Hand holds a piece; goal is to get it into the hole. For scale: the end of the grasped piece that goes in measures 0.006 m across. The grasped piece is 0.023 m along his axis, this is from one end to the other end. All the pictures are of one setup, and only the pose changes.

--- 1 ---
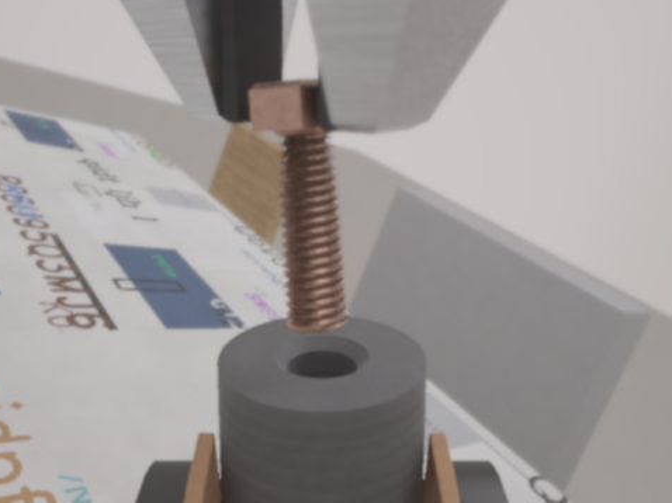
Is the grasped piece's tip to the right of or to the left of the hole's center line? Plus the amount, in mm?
0.5 mm left
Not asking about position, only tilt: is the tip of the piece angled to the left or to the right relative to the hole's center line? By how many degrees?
3.7° right
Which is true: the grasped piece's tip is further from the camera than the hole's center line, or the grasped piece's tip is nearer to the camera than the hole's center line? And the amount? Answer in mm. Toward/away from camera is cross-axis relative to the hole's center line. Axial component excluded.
4.4 mm nearer
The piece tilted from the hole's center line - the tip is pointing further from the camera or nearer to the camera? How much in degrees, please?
5.7° nearer
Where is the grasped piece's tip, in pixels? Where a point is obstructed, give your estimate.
[317, 323]

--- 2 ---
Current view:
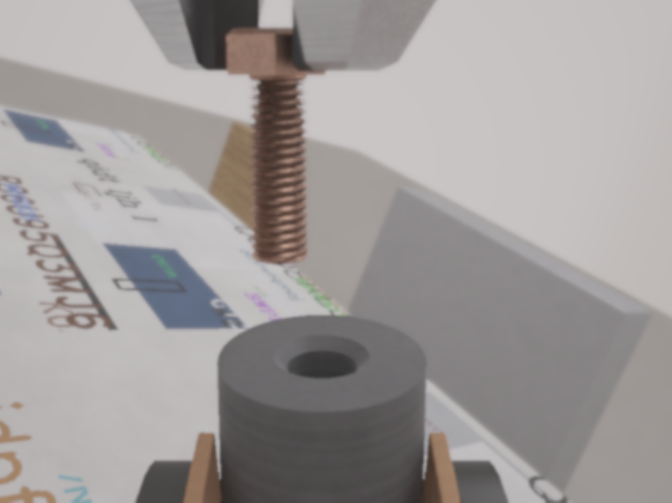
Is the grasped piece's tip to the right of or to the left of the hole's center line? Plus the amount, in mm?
4.4 mm left
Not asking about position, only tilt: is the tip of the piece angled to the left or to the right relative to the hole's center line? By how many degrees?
0.0°
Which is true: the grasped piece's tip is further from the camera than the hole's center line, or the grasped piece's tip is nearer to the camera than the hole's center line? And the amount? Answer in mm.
1.6 mm further
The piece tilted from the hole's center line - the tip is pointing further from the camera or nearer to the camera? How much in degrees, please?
0.0°
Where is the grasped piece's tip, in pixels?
[279, 256]

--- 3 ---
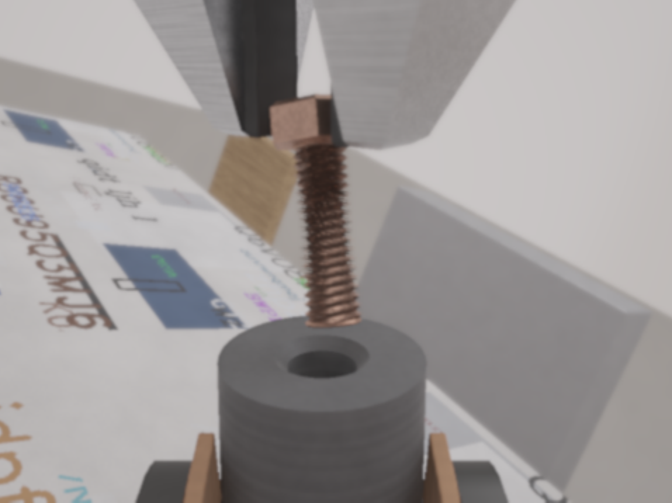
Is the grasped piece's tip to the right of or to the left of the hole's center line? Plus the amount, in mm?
1.2 mm right
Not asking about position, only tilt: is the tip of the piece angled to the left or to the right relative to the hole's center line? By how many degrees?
4.8° right
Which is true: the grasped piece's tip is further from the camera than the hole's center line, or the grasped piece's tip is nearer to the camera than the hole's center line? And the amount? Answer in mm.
0.5 mm nearer
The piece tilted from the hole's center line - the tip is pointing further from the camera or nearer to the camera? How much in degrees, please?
15.2° nearer
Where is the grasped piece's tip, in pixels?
[333, 323]
